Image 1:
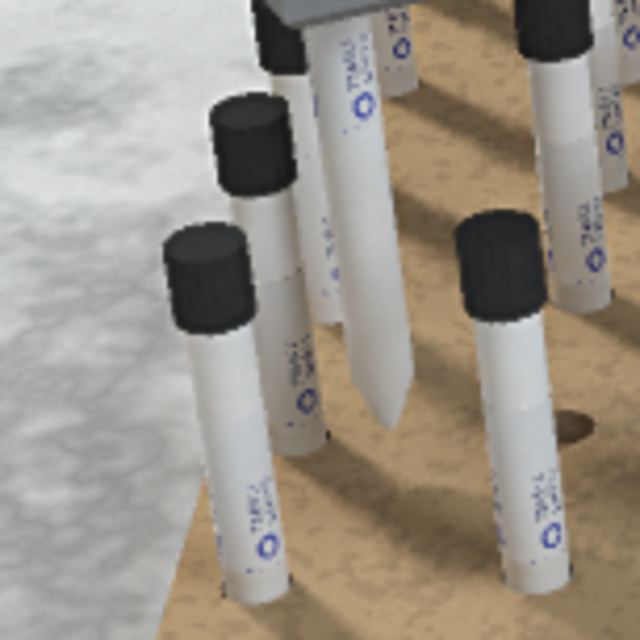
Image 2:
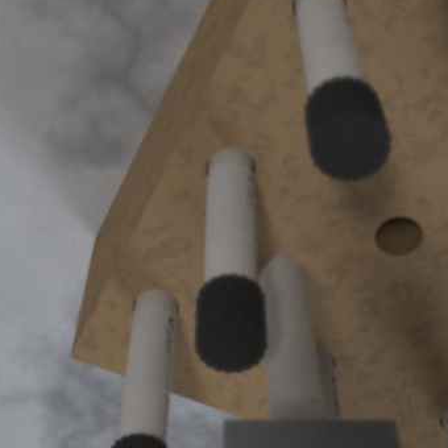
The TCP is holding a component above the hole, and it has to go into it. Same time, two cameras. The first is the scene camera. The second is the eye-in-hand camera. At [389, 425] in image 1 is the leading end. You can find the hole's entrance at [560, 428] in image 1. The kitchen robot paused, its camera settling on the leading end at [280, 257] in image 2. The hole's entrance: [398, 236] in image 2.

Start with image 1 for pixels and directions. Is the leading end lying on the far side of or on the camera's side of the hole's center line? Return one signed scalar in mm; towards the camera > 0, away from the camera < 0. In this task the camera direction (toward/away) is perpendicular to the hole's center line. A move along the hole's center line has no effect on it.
+6.0
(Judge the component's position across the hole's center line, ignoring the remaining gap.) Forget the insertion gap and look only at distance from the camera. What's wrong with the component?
Too close to the camera.
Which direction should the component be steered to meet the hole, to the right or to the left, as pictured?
It should be steered to the right.
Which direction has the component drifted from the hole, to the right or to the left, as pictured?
It has drifted to the left.
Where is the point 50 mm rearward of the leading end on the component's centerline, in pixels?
[341, 68]
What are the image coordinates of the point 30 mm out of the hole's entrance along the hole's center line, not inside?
[538, 226]
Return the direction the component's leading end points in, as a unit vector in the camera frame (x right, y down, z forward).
[0.10, 0.90, 0.41]
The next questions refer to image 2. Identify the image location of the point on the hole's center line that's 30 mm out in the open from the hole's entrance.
[426, 341]
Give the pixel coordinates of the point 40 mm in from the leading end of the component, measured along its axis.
[296, 404]
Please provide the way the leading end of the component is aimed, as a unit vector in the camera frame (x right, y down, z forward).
[0.00, -0.43, 0.90]
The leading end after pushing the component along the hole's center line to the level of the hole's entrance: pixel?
[278, 235]
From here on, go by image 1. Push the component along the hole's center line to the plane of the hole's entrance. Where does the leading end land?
[395, 471]
